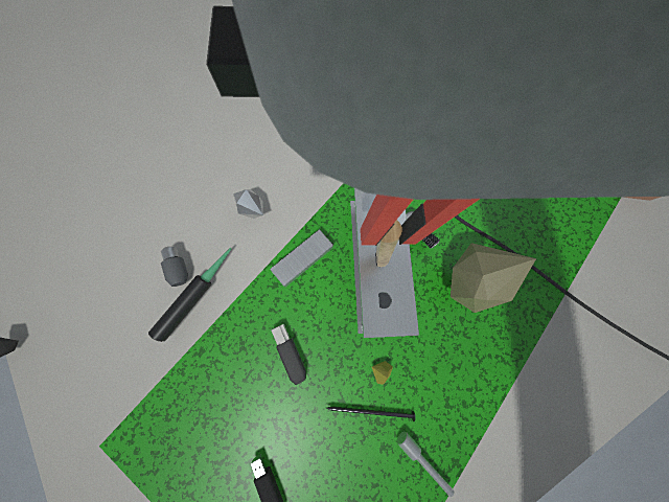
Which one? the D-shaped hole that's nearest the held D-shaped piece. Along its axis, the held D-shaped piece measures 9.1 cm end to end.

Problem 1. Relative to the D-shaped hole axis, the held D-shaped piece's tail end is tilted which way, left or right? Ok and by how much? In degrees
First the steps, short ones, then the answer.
Tip at (381, 259)
50 mm back along its center line: (384, 246)
If it were straight, that would be at (399, 245)
The difference has a component of 15.2 px left
At about 1.46 px/mm, that's 15.2 / 1.46 = 10.4 mm
Its tail end leans asin(10.4 / 50) = 12° that way, so its tip points right
So: 12° left
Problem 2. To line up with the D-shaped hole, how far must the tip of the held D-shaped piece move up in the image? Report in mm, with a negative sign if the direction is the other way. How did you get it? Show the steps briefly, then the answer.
Tip at (381, 259), D-shaped hole at (380, 259)
Gap along the axis ≈ 5.9 mm
Pushed straight in, it lands at (379, 260)
Its miss has a component of 1.3 px down in the image
Scale that way ≈ 1.09 px/mm
Offset = 1.3 / 1.09 = 1.2 mm
So: 1.2
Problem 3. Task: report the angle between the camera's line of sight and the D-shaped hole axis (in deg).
17
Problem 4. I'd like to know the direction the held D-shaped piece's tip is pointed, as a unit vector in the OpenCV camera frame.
[0.15, 0.20, 0.97]
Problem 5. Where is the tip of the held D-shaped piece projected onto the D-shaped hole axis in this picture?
(382, 257)
